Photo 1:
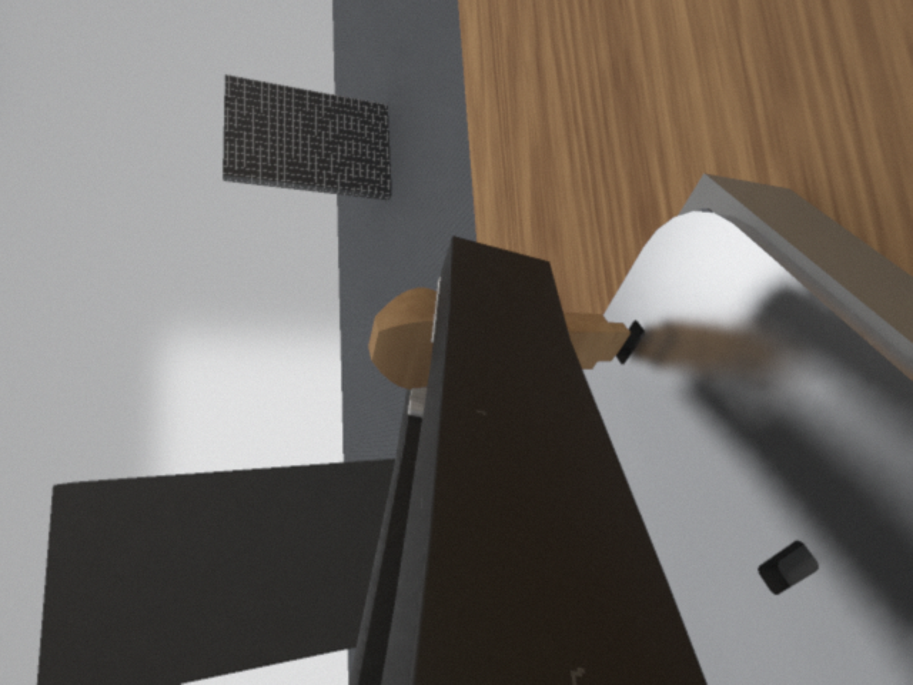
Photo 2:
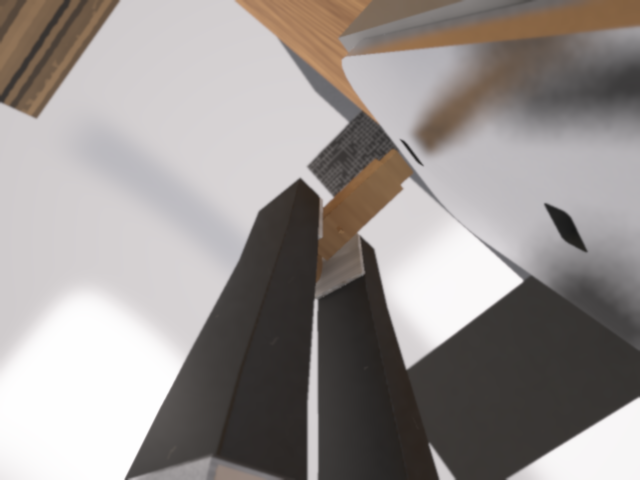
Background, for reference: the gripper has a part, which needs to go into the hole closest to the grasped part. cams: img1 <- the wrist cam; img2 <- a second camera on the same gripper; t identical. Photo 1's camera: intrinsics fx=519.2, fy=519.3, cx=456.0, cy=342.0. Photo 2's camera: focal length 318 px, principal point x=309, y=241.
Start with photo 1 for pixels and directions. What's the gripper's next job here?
It's lined up and straight, so guide it straight in.
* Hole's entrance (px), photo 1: x=628, y=342
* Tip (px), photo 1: x=617, y=342
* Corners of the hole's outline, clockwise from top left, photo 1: x=635, y=317, x=646, y=332, x=622, y=367, x=612, y=352
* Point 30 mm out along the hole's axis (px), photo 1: x=520, y=341
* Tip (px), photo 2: x=403, y=160
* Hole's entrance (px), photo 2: x=411, y=152
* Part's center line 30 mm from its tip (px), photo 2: x=335, y=224
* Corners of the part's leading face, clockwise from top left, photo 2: x=392, y=148, x=397, y=151, x=414, y=172, x=408, y=169
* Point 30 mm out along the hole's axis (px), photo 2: x=343, y=217
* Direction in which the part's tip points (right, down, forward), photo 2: [0.71, -0.67, -0.21]
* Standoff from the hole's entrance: 3 mm
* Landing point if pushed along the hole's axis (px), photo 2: x=411, y=152
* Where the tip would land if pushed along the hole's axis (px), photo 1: x=628, y=342
